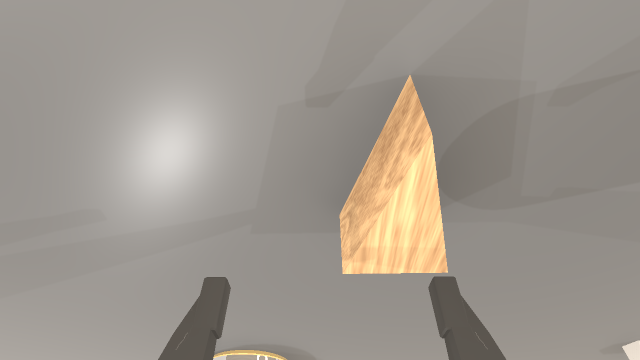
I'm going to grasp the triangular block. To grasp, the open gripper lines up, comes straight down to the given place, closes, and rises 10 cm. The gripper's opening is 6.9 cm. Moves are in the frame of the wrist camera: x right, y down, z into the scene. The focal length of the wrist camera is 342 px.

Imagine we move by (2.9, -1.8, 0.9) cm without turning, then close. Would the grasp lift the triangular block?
Yes.
